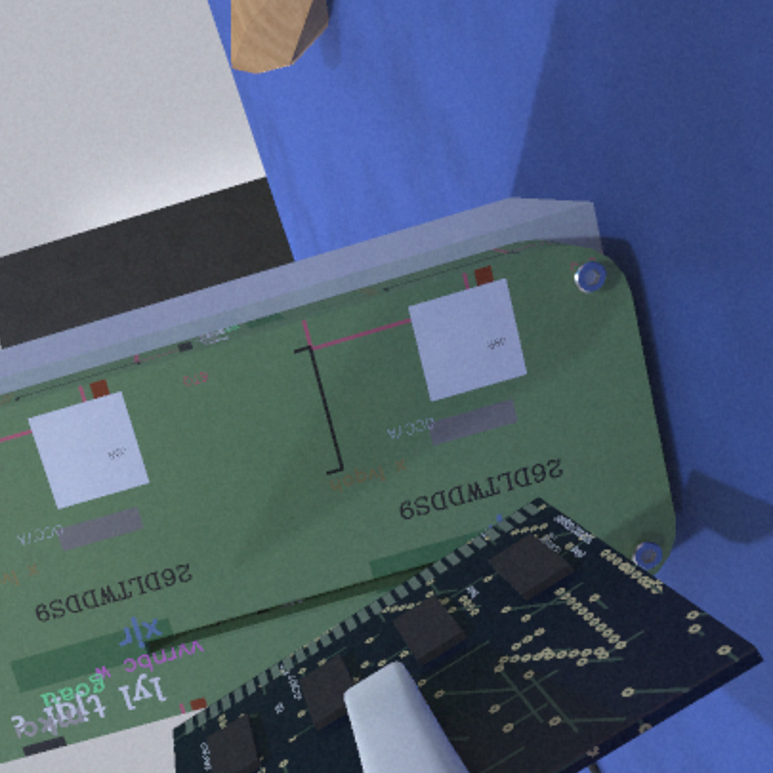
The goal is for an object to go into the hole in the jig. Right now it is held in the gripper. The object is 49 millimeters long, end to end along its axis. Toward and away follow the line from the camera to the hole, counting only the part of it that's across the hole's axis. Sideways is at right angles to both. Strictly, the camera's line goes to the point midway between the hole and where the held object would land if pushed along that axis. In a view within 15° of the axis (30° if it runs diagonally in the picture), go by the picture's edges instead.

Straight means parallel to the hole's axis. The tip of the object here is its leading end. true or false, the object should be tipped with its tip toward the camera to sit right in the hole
true

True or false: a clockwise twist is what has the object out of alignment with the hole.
False

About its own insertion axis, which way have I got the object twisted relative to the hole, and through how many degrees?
Counterclockwise, through 18 degrees.

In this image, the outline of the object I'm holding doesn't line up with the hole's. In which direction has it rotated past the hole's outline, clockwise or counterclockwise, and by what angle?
Counterclockwise, 18°.

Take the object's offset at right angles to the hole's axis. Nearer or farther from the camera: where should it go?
farther

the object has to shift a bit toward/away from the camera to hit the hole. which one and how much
away, 3.0 mm
